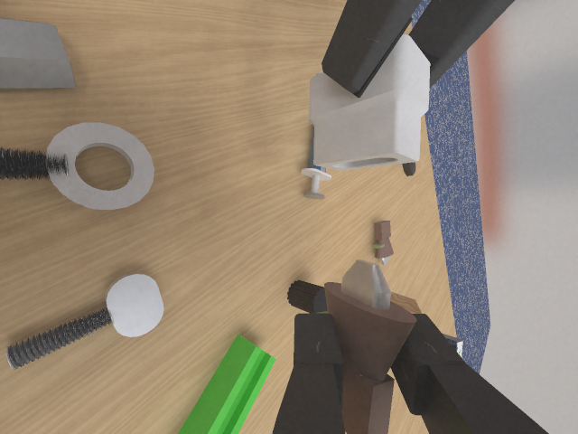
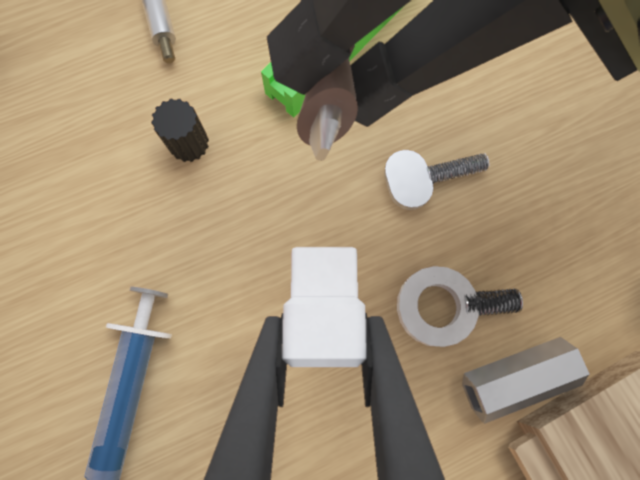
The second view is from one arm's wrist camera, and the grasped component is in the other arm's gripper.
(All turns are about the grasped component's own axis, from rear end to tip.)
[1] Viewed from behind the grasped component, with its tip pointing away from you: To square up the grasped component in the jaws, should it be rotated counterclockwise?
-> yes
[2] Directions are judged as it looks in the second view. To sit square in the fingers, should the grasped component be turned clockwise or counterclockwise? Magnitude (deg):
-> clockwise, 31°
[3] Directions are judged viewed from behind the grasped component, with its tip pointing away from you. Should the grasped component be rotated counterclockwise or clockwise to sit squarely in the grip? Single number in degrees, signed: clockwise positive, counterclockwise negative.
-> -31
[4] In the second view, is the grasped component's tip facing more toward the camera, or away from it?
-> toward
